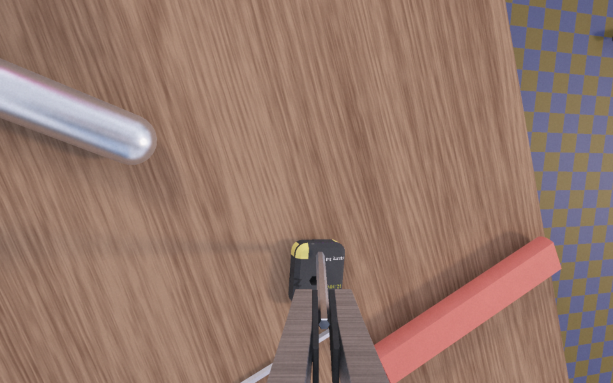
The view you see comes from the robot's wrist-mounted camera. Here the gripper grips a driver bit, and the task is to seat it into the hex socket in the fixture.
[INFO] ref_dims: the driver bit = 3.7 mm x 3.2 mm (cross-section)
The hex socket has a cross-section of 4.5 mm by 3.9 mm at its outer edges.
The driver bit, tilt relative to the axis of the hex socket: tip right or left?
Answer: right
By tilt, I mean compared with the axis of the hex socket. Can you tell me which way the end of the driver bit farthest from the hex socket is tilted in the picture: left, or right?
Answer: Left
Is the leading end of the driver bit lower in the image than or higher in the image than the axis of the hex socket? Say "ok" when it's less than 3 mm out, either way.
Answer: higher
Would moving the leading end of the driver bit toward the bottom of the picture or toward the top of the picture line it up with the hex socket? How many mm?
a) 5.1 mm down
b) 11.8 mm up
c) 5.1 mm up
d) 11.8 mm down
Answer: d
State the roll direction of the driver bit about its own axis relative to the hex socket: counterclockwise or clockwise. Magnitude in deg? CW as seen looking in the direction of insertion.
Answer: Hard to tell from this view: probably between 5.0° clockwise and 25.0° counterclockwise. I'd look again from closer, or from another side.
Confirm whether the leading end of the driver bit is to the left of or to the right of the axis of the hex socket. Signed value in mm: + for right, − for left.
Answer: 1.7
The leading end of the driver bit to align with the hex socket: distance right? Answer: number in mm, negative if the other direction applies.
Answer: -1.7
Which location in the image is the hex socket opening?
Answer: (314,280)
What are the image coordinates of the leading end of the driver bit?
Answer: (320,255)
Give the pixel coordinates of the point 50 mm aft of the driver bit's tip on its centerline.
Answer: (322,297)
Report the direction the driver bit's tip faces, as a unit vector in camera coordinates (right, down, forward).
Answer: [0.00, -0.16, 0.99]
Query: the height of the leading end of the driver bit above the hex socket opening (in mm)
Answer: 2.3 mm
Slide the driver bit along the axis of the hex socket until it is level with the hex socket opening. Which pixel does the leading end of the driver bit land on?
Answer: (318,253)
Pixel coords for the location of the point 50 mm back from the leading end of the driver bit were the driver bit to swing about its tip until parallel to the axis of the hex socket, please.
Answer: (374,295)
